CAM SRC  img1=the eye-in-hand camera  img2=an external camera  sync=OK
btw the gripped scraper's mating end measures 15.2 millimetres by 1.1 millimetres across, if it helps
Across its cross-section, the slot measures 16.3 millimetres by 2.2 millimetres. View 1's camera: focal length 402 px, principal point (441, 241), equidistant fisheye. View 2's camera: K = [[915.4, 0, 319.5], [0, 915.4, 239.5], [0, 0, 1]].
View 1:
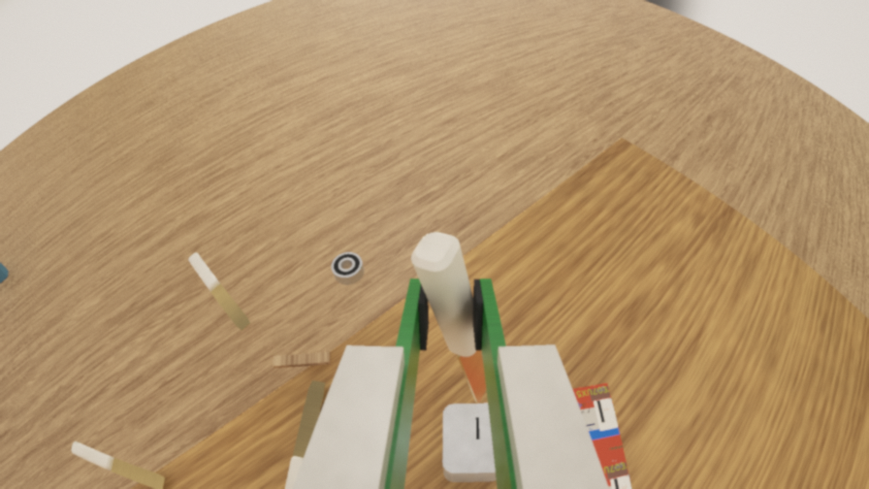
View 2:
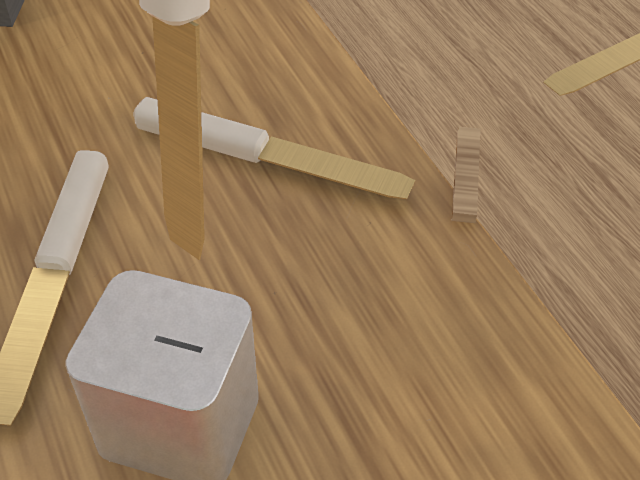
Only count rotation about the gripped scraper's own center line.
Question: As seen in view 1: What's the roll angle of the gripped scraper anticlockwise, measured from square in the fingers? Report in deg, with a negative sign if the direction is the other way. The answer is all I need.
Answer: -26
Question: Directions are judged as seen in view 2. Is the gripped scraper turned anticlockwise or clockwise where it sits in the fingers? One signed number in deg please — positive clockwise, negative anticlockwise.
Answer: 26
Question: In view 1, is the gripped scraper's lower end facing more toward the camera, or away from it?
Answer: away
